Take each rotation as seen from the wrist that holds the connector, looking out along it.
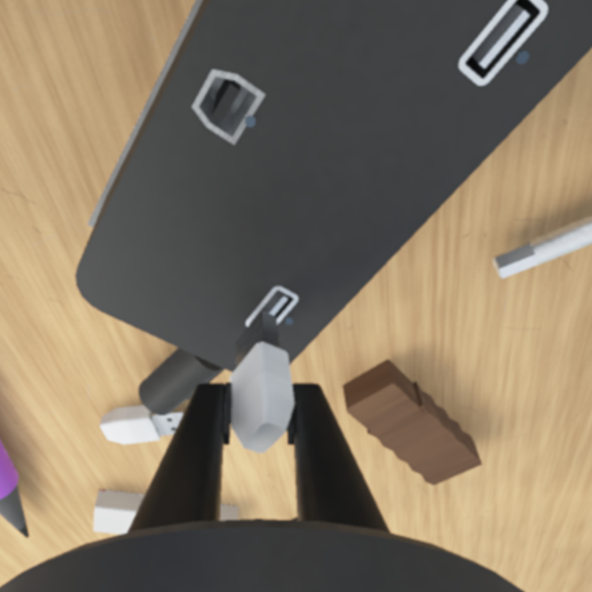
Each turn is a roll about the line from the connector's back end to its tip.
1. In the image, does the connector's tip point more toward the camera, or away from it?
Away
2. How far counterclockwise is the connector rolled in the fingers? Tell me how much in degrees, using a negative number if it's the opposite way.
-32
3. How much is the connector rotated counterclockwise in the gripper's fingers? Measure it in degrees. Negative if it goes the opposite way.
-32
